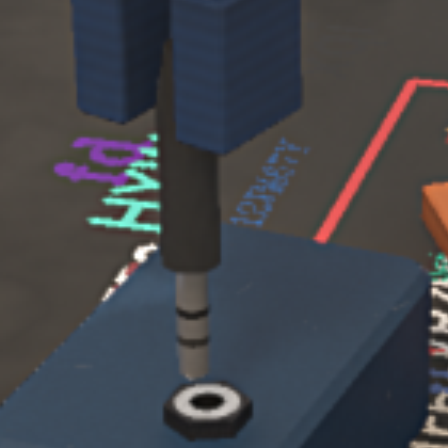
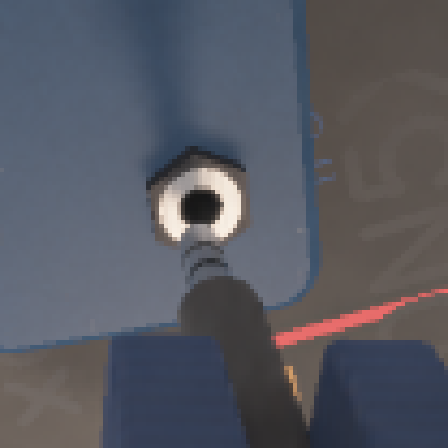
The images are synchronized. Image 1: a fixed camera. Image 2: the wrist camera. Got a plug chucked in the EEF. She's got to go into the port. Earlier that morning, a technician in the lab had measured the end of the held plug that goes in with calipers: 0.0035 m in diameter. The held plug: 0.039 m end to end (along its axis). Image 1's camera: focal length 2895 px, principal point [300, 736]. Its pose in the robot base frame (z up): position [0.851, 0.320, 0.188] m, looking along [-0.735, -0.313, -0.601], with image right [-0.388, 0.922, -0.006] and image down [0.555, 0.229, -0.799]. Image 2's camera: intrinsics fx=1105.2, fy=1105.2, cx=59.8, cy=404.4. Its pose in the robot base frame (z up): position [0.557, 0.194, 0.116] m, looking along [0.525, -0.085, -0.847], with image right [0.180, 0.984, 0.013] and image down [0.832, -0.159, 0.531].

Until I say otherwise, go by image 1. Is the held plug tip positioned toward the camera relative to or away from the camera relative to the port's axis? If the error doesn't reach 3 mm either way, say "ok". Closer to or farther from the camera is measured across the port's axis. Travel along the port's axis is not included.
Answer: ok
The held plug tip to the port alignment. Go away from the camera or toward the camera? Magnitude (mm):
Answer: Away, 0.7 mm
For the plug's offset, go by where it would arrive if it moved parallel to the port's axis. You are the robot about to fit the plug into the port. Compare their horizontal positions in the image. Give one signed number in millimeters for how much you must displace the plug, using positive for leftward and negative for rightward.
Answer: -1.3 mm
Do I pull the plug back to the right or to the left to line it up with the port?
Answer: right
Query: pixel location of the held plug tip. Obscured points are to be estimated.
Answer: [194, 373]
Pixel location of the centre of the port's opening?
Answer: [207, 401]
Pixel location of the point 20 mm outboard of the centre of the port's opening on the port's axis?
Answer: [202, 240]
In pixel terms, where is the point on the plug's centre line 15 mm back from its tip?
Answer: [190, 251]
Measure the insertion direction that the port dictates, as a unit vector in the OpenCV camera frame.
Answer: [0.01, 0.80, 0.60]
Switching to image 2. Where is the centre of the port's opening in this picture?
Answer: [200, 207]
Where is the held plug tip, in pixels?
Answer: [198, 240]
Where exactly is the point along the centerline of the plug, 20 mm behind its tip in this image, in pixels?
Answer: [231, 353]
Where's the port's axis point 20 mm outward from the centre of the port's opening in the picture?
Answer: [233, 310]
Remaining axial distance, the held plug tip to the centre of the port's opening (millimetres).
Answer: 4.1 mm
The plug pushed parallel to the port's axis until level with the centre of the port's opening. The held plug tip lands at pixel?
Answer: [192, 221]
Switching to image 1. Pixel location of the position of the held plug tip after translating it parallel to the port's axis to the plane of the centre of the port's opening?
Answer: [195, 405]
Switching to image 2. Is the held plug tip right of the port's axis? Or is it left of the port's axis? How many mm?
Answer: Left, 1.0 mm
